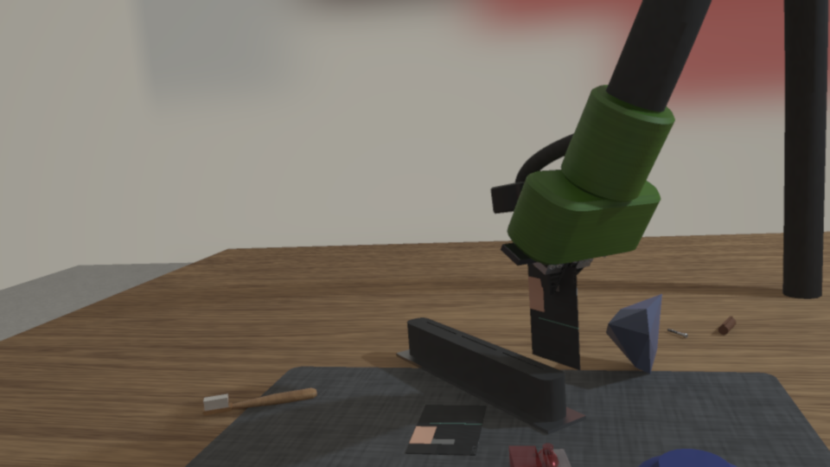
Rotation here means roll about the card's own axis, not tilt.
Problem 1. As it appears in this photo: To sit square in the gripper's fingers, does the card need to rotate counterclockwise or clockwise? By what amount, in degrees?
0°
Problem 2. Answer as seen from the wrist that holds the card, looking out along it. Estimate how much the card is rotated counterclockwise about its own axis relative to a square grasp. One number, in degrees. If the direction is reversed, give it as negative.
0
